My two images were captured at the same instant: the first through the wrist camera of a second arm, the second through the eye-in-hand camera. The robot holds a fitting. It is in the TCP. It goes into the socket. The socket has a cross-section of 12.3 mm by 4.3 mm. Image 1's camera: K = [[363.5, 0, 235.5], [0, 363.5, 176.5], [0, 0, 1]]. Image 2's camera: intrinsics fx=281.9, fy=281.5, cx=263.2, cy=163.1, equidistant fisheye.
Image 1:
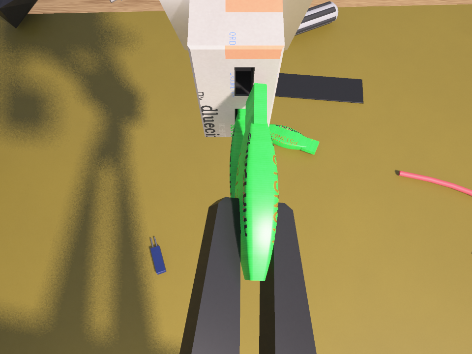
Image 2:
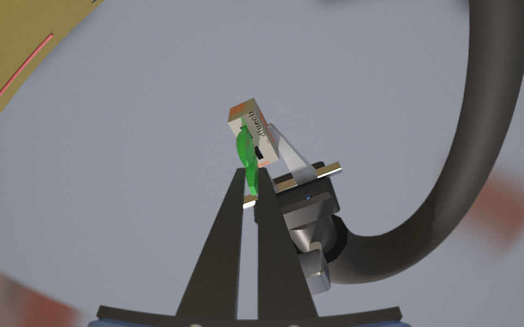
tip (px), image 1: (255, 93)
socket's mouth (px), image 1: (244, 82)
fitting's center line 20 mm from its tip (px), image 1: (255, 168)
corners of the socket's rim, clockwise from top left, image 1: (235, 68), (253, 68), (251, 95), (235, 95)
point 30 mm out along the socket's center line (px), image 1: (244, 195)
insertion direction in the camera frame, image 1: [0.00, -0.95, 0.32]
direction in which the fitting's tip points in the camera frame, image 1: [0.02, -0.97, 0.24]
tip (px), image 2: (254, 155)
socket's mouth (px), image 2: (257, 153)
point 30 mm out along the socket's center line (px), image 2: (258, 176)
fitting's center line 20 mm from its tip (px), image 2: (253, 169)
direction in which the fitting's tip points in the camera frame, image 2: [-0.01, -0.52, 0.85]
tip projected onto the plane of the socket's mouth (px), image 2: (254, 153)
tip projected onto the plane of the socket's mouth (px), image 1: (255, 84)
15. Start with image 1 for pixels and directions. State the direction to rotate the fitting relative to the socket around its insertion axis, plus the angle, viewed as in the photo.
counterclockwise, 9.6°
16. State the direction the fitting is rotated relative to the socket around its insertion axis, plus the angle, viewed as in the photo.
clockwise, 9.6°
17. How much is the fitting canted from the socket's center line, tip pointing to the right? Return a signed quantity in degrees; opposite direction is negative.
1.3
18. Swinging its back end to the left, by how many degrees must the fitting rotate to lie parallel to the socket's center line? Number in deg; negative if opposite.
-1.3
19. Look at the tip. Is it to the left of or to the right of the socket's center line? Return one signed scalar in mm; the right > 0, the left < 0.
2.9
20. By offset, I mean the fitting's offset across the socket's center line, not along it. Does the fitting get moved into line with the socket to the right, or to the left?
left
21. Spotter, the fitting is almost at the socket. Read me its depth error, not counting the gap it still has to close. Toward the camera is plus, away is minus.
-1.1 mm
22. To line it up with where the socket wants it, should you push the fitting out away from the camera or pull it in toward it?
Pull in
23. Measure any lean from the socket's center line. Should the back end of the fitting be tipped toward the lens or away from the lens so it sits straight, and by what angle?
Toward the lens, 4.2°
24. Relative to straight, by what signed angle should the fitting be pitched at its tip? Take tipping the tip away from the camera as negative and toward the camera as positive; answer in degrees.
-4.2°
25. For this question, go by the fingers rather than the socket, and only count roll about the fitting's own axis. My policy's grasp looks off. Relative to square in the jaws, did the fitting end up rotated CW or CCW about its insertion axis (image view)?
CCW
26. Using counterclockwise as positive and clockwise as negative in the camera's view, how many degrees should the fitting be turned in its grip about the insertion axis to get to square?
-14.8°
